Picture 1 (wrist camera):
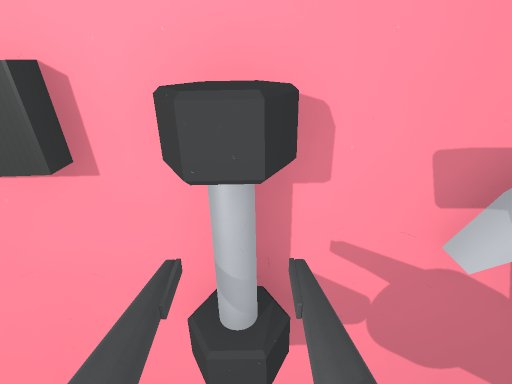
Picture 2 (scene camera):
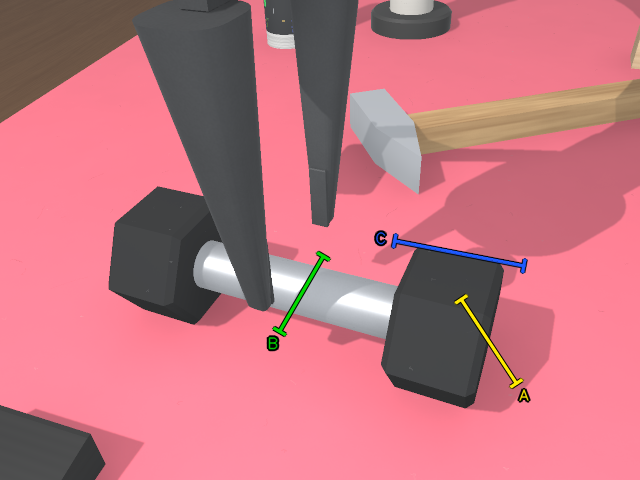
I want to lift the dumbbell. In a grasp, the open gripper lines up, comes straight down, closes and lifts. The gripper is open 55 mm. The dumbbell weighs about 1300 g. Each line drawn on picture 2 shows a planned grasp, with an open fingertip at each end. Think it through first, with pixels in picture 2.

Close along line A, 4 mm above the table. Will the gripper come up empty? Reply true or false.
Open fingertips: (461, 299) and (516, 383)
Way in: clear.
The fingers overlap it by 50 mm from their tips.
They meet a corner or a slope.
That's too steep for friction to hold.
Answer: true
